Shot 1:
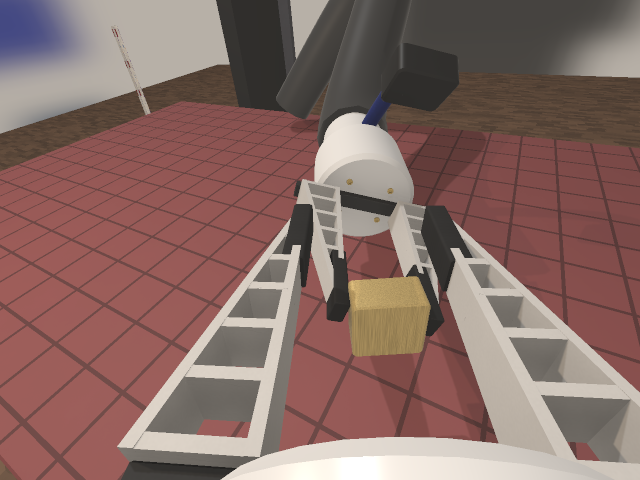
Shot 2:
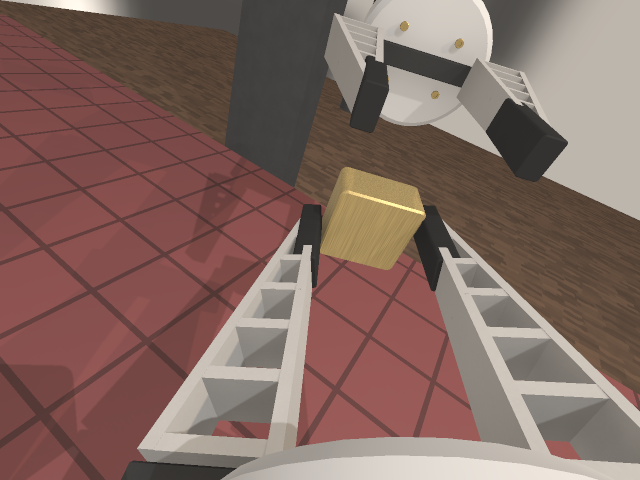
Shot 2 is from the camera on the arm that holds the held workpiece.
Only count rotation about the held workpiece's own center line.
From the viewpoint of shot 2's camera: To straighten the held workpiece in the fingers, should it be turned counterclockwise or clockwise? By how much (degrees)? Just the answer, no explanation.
counterclockwise, 18 deg

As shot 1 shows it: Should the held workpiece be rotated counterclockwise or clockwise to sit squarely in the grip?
clockwise

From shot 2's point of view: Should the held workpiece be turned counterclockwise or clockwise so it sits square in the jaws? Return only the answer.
counterclockwise
